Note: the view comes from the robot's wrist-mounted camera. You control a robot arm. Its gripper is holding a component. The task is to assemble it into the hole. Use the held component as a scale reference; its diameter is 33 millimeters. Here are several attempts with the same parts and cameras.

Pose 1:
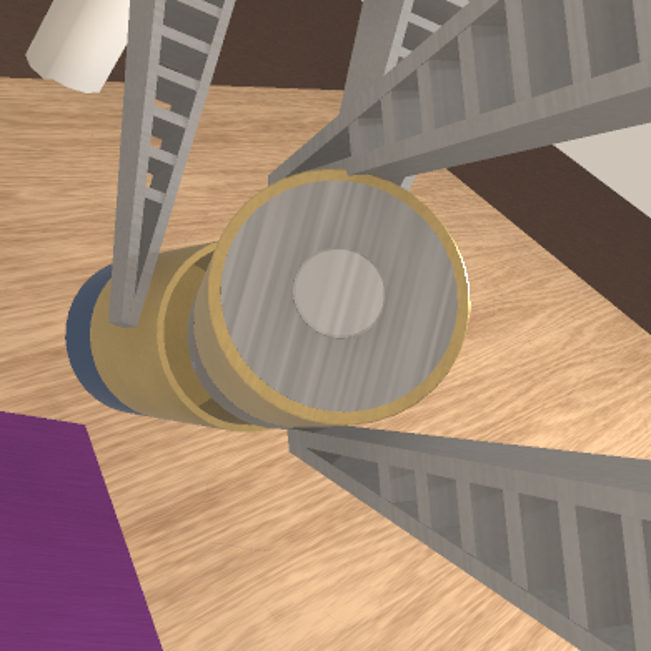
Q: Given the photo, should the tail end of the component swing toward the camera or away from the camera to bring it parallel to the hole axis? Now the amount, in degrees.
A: 21° away
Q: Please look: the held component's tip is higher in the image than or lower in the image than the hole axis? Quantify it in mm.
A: 0.6 mm lower
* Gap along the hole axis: 18.5 mm

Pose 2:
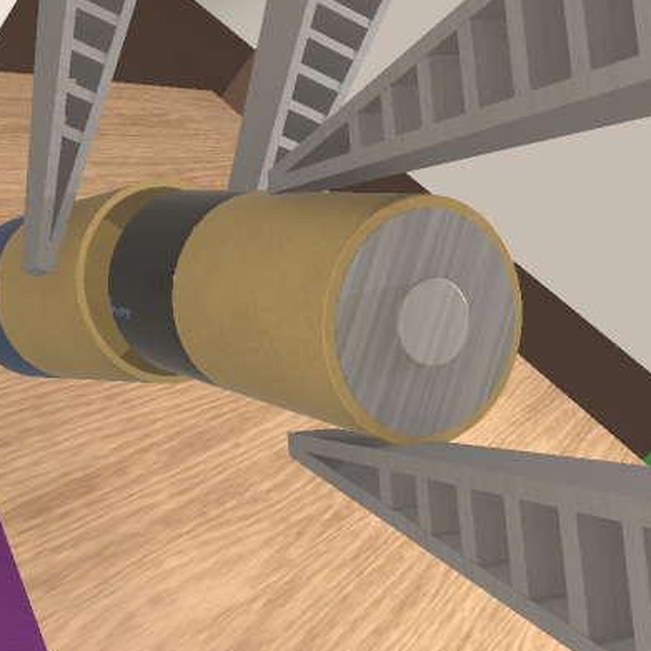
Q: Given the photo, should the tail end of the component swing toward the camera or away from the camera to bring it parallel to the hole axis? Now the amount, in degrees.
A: 2° away
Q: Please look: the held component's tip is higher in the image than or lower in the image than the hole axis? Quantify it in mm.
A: 0.5 mm lower
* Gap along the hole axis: 8.0 mm

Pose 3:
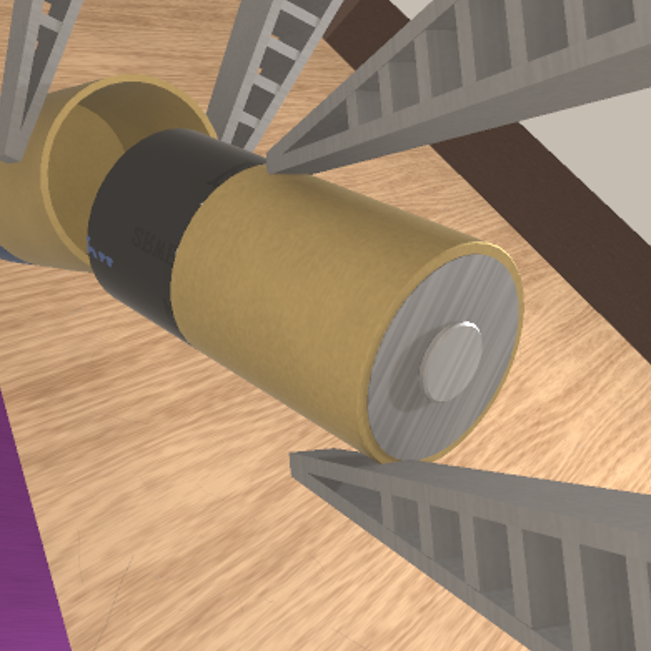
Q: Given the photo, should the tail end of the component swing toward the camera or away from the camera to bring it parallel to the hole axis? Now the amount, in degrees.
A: 12° toward
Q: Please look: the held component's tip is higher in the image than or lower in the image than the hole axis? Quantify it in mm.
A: 7.8 mm lower
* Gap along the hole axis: 12.2 mm
